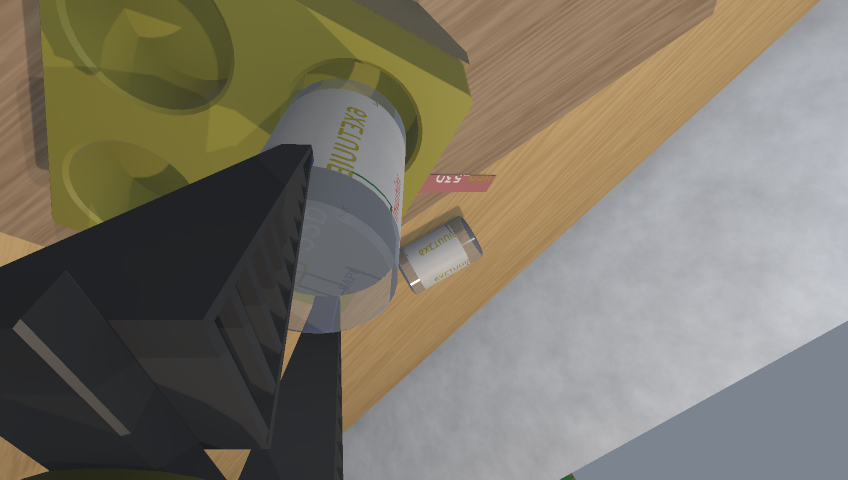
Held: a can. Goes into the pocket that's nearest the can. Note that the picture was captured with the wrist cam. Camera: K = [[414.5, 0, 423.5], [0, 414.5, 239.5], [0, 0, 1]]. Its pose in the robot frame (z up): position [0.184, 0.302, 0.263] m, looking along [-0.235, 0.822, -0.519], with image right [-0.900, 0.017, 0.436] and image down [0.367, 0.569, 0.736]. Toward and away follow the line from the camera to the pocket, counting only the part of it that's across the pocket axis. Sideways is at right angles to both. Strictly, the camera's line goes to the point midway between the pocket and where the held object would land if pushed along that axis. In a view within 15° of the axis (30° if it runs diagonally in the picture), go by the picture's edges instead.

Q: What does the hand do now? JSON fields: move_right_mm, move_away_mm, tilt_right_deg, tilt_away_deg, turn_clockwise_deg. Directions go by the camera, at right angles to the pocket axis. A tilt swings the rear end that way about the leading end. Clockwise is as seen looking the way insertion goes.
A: {"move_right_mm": 1.8, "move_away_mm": 0.1, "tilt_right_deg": 0, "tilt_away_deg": 0, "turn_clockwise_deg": 0}
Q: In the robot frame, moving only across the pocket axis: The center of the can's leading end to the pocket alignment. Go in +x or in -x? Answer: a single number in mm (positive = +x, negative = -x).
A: -1
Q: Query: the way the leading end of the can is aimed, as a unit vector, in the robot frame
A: [-0.41, 0.26, -0.87]
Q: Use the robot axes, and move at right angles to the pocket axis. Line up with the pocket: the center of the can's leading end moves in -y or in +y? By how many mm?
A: +y, 1 mm
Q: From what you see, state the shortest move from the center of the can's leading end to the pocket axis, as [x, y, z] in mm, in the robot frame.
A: [-1.4, 0.7, 0.9]
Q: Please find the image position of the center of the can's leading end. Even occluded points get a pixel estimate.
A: (346, 137)
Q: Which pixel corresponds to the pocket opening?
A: (352, 131)
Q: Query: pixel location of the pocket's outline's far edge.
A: (336, 184)
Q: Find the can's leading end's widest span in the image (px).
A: 115 px
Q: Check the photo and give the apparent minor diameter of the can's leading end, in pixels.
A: 99 px
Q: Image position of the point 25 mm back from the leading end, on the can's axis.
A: (338, 164)
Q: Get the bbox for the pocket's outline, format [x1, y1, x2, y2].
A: [284, 63, 418, 187]
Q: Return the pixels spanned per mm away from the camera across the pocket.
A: 1.9
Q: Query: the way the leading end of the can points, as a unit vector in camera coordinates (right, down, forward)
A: [0.00, -0.65, 0.76]
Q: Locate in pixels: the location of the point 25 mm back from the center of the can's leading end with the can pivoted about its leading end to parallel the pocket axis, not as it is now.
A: (338, 164)
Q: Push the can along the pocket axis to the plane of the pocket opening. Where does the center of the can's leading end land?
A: (348, 130)
